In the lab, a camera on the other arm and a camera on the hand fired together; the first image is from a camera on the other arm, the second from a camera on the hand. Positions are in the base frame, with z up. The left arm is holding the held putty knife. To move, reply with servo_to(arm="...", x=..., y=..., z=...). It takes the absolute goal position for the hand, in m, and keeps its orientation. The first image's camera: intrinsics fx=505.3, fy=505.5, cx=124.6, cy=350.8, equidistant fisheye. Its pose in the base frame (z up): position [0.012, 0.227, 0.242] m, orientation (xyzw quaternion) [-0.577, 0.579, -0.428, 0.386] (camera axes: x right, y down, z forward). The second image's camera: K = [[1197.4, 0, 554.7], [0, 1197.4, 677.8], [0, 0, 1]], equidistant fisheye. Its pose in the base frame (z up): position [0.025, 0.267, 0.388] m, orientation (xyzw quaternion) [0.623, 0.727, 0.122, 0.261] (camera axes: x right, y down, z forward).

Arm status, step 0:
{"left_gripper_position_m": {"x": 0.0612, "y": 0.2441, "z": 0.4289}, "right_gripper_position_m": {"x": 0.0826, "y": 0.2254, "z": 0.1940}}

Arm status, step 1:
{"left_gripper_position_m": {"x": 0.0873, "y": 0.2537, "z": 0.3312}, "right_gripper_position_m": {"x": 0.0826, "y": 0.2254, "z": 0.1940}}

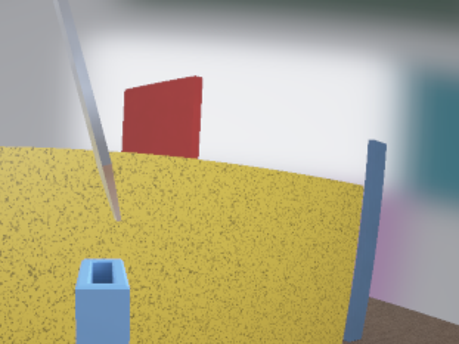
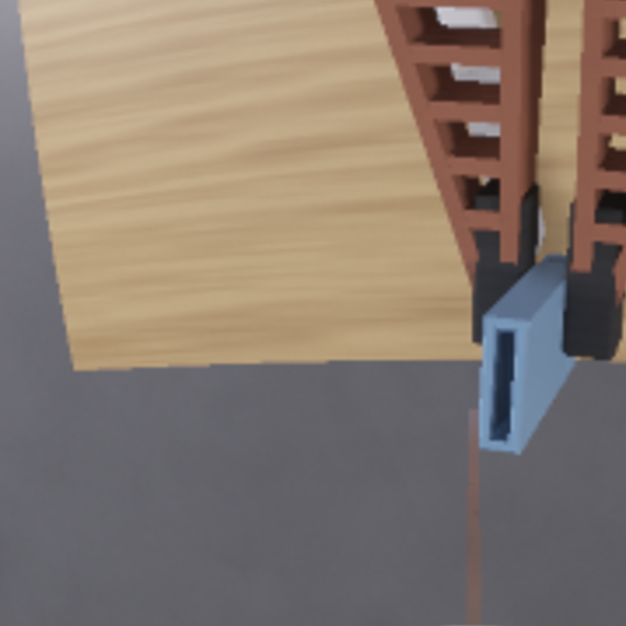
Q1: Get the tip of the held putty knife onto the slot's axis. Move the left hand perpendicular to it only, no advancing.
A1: servo_to(arm="left", x=0.0810, y=0.2560, z=0.3311)
